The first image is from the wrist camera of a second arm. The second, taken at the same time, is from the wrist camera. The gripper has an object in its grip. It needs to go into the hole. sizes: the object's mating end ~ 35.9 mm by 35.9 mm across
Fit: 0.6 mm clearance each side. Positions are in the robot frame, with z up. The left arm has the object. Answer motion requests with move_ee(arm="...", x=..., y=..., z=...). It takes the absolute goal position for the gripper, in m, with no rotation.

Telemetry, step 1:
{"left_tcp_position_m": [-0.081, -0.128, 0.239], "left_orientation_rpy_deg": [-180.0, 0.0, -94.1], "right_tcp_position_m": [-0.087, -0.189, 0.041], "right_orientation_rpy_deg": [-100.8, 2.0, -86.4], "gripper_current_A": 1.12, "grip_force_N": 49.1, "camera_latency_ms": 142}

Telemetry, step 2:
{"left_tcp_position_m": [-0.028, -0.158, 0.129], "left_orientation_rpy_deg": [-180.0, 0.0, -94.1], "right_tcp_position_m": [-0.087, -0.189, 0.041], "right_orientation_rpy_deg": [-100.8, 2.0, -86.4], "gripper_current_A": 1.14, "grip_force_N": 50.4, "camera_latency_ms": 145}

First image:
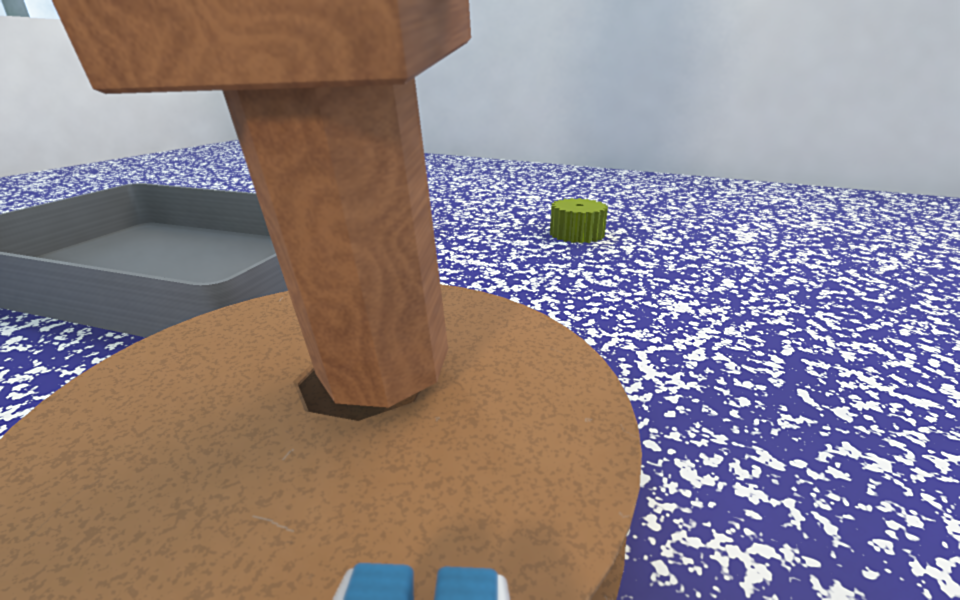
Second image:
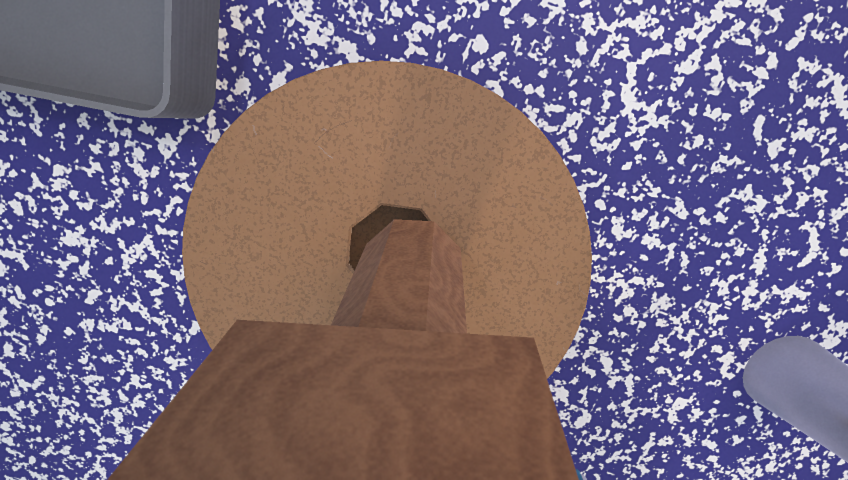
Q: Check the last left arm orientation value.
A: [-180.0, 0.0, -94.1]
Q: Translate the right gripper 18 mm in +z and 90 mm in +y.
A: move_ee(arm="right", x=-0.087, y=-0.099, z=0.059)
